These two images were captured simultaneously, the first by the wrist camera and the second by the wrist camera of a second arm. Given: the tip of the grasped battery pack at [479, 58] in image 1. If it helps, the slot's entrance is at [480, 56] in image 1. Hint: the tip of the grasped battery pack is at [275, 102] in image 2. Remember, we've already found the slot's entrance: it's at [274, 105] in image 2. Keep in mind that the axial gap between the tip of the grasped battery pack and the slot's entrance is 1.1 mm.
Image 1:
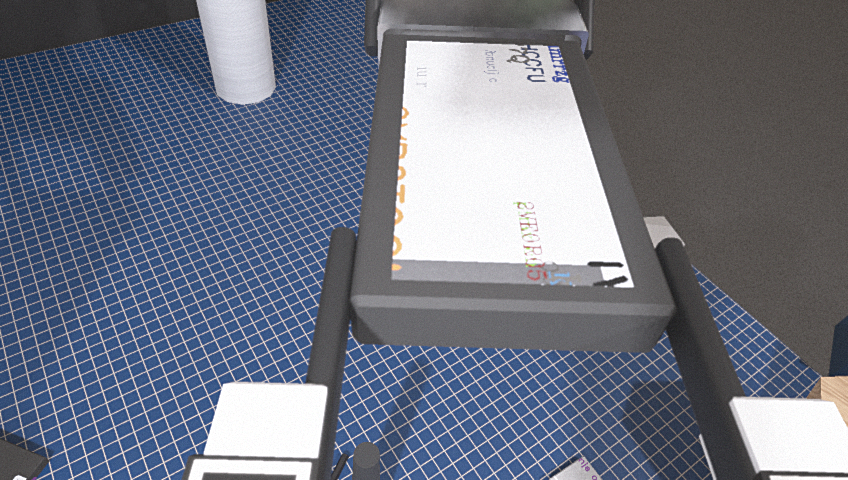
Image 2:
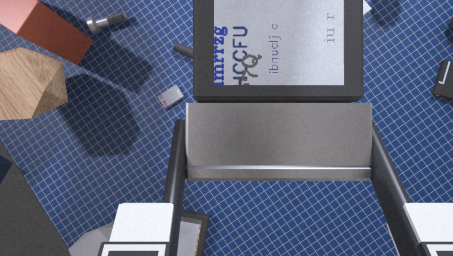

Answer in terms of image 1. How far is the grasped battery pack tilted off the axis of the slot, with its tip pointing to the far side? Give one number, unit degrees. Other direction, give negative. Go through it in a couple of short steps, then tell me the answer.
If it were straight, the grasped battery pack would be seen about 29° from end-on
It's seen about 29° from end-on
Its tail end leans 29 - 29 = 0°
Final answer: 0
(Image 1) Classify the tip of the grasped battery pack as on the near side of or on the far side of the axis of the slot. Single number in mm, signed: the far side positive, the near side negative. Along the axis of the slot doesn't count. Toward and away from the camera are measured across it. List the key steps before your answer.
Image 1: tip at [479, 58], slot at [480, 56]
Image 2: tip at [275, 102], slot at [274, 105]
Let g be the gap along the axis, d the offset away from image 1's camera, and s the offset to the right in image 1
s ≈ -0.4 mm
In image 1 it looks 0.5 mm out along the axis: 0.48 g + 0.88 d = 0.5
In image 2 it looks 1.1 mm out along the axis: 1.0 g - 0.09 d + 0.03 s = 1.1
Solving: g = 1.1 mm, d = 0.0 mm
Final answer: 0.0
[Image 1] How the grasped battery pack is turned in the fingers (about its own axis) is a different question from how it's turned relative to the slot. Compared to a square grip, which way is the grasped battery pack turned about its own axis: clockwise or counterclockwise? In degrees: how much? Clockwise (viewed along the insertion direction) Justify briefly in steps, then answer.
Across its tip, its midline runs from [387, 55] to [570, 61]
Square in the fingers, that would run from [387, 55] to [570, 61]
So it's rolled about 0°
Final answer: 0°
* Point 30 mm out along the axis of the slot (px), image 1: [486, 114]
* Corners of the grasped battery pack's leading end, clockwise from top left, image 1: [387, 36], [575, 43], [566, 79], [387, 73]
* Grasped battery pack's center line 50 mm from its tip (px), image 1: [491, 165]
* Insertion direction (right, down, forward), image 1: [0.02, -0.73, 0.68]
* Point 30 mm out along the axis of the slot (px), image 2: [274, 20]
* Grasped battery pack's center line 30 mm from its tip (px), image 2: [275, 17]
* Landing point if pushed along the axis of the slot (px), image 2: [275, 105]
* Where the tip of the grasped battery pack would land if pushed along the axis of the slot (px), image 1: [479, 56]
